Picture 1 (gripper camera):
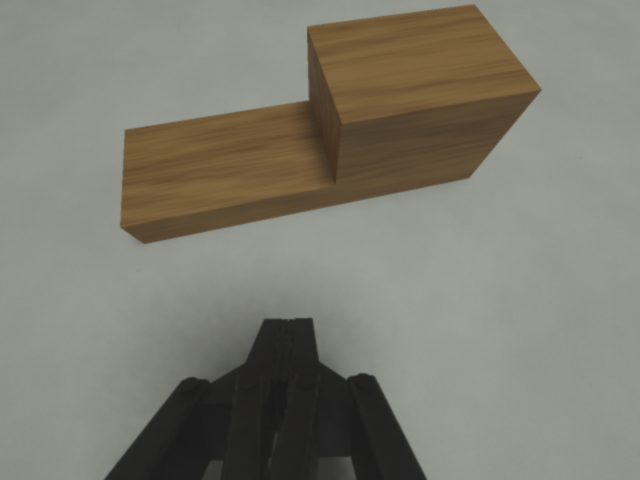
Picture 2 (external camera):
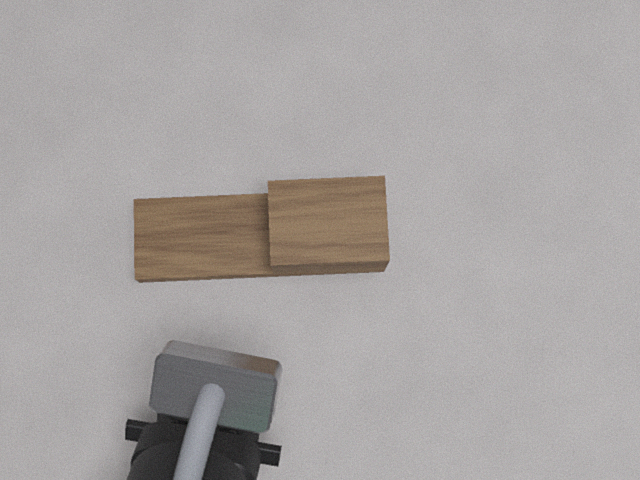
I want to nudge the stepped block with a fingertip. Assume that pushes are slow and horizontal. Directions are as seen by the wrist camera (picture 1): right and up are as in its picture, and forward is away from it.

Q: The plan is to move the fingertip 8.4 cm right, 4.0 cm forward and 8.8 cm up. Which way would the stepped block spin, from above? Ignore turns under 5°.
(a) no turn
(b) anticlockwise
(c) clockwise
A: b
